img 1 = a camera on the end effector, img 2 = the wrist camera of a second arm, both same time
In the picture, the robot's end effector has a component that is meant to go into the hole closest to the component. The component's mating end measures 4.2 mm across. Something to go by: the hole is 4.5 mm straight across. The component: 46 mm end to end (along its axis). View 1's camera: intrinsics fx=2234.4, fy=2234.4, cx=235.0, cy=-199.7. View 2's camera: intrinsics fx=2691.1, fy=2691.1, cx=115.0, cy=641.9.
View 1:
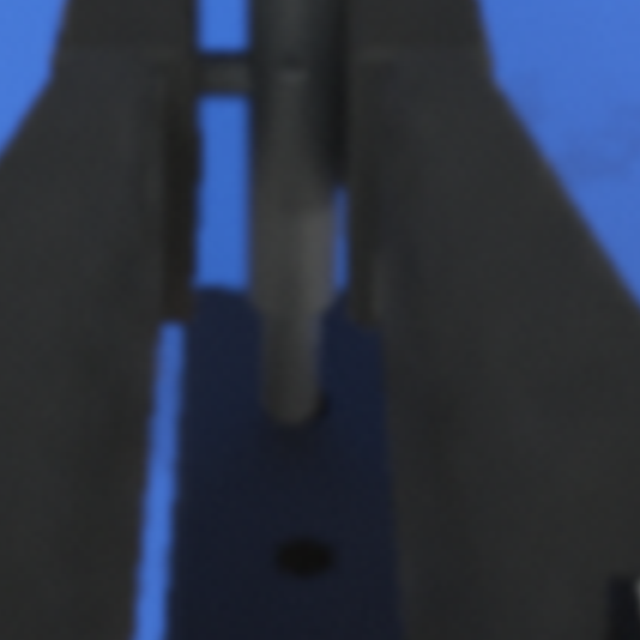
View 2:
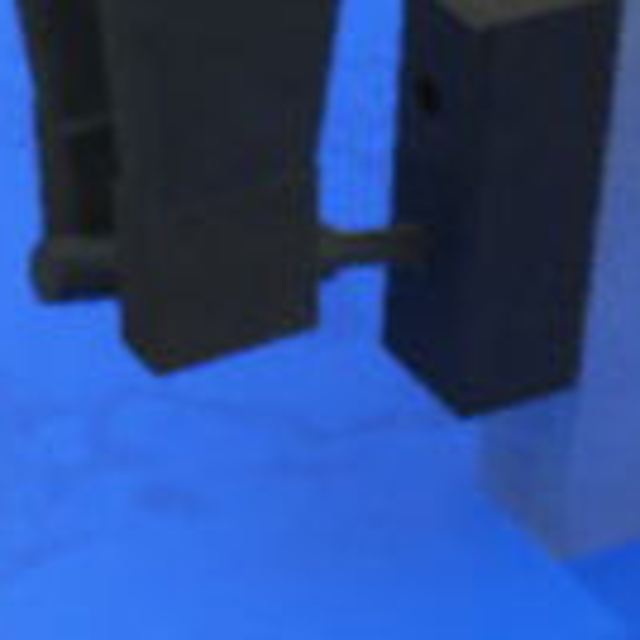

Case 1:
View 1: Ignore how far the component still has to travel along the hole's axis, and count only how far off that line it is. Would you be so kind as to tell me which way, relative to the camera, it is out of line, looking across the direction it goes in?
Toward the camera

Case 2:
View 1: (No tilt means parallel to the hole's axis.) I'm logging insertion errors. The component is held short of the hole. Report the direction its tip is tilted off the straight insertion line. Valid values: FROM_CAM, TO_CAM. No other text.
FROM_CAM

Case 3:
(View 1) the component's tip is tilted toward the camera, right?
no

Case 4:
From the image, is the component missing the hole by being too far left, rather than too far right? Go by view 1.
Yes

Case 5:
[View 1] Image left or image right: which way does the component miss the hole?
Image left
